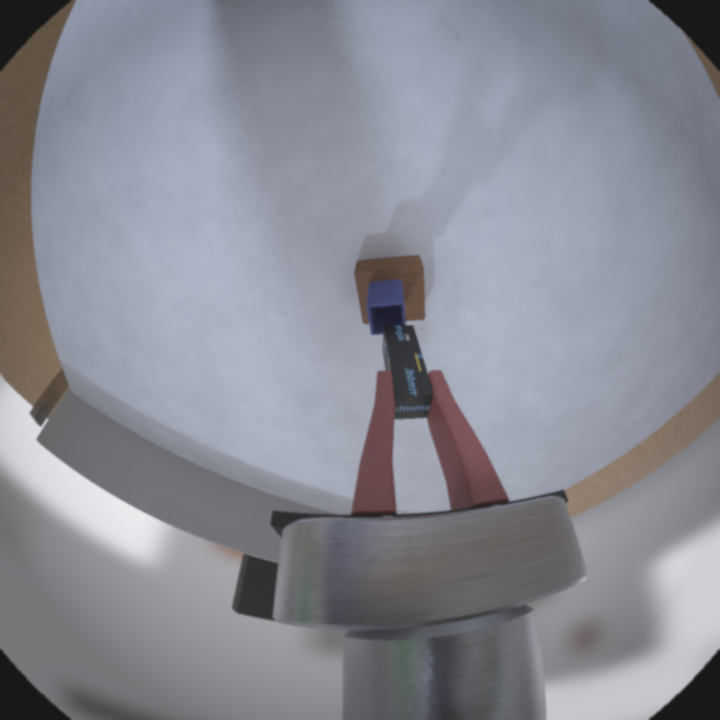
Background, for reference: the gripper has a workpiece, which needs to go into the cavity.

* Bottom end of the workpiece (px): (397,337)
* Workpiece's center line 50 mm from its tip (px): (410,396)
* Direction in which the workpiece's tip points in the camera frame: [-0.03, -0.65, 0.76]
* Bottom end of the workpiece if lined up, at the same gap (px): (387,323)
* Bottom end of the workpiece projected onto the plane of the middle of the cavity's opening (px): (397,332)

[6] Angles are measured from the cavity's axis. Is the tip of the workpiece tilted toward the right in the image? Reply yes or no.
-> no

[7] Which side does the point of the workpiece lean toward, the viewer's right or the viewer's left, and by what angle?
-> The viewer's left, 6°

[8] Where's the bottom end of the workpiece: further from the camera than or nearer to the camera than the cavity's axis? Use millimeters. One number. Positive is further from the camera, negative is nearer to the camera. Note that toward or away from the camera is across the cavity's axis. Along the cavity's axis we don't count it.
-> 10

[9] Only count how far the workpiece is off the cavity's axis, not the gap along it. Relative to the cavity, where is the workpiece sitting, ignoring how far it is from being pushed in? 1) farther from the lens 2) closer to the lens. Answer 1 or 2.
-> 1

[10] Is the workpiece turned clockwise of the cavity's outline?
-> Yes.

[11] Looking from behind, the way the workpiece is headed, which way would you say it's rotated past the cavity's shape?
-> Clockwise.

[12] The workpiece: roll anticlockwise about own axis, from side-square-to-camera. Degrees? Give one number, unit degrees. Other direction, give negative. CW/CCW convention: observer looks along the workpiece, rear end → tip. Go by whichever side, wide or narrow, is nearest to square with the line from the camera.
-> -15
